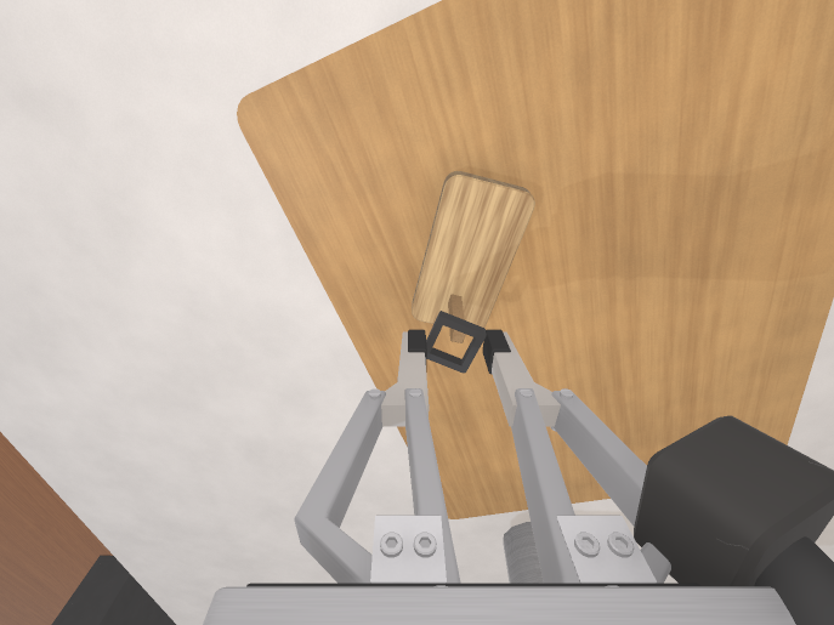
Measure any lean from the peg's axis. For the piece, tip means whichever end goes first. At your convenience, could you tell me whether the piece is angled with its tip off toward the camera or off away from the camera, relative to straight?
Away

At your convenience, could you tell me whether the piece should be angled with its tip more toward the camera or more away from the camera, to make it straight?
Toward

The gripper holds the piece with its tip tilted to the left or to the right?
The tip is tilted to the right.

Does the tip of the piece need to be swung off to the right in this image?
No.

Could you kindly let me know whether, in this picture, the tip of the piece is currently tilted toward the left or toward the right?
The tip is tilted toward the right.

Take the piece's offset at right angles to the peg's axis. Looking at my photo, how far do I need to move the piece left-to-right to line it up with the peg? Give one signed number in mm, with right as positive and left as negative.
+2.6 mm

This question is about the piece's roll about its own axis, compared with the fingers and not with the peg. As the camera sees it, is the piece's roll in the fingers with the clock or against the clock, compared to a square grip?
with the clock

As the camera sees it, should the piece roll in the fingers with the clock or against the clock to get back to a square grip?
against the clock

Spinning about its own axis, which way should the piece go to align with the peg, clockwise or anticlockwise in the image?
It should go anticlockwise.

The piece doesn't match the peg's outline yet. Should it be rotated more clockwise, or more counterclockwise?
It should be rotated more counterclockwise.
